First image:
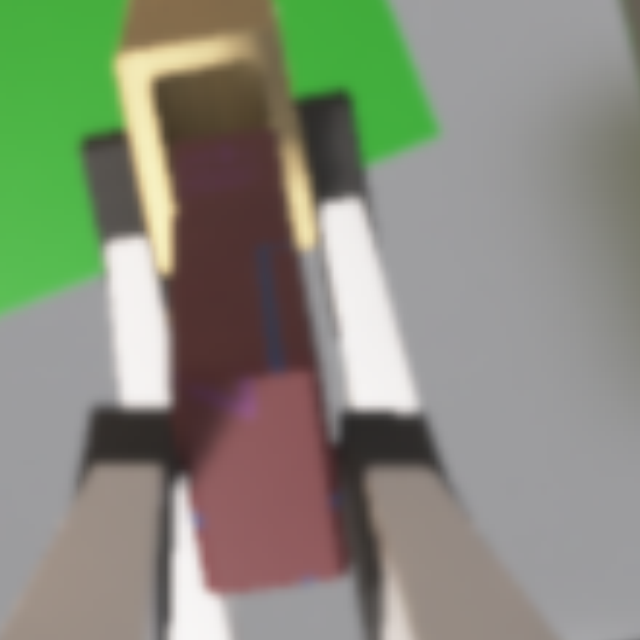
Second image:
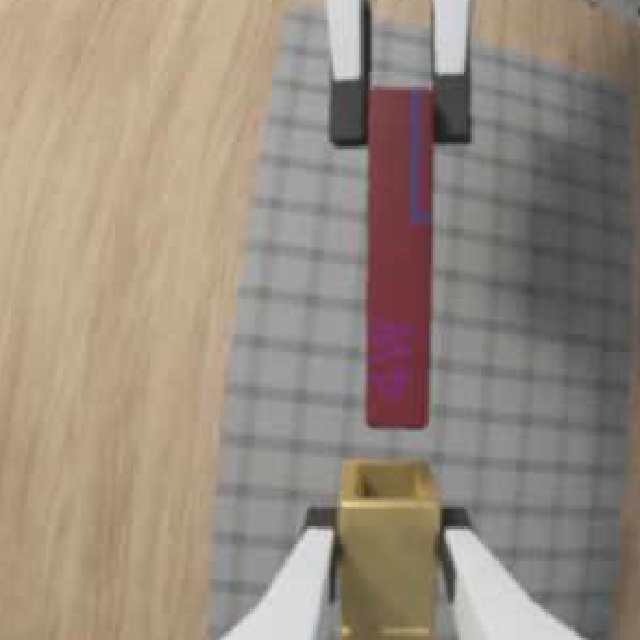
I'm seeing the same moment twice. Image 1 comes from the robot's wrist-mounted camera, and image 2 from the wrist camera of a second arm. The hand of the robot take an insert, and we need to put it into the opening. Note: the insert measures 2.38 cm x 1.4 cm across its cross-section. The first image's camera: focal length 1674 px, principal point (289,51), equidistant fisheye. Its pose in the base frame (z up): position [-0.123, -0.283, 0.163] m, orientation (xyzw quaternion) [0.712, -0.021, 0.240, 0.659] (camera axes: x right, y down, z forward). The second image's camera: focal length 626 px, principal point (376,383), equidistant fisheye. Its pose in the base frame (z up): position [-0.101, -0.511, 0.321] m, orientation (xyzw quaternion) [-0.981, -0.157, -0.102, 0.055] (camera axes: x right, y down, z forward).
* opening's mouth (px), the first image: (218,152)
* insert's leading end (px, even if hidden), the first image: (237,216)
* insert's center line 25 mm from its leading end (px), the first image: (243,286)
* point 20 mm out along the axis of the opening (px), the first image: (220,197)
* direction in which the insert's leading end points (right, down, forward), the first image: [-0.06, -0.23, 0.97]
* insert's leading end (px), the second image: (396,418)
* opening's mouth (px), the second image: (387,479)
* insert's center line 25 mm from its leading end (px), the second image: (398,311)
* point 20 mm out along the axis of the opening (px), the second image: (389,401)
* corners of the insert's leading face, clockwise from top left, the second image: (372,408), (418,408), (423,430), (370,429)
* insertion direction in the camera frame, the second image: [-0.01, 0.98, 0.18]
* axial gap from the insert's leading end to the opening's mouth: 16.7 mm
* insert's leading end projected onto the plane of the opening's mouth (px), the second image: (394,485)
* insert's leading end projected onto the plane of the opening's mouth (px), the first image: (234,177)
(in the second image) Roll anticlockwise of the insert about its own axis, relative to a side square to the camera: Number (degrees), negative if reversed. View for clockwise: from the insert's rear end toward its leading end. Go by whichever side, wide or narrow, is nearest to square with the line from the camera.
1
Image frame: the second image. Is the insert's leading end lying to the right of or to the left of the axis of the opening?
right
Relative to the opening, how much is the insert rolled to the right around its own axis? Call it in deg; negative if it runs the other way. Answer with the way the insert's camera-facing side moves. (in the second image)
-2
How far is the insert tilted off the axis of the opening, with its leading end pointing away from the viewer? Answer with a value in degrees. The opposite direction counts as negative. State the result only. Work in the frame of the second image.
0
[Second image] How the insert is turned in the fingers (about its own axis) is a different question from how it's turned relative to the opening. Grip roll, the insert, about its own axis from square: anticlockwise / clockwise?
anticlockwise
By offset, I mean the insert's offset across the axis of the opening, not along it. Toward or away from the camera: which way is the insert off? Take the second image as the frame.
Toward the camera
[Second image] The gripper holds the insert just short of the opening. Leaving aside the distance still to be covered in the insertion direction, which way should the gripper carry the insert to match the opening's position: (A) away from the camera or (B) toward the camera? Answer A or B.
A
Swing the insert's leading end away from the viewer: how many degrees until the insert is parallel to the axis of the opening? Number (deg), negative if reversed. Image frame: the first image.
0
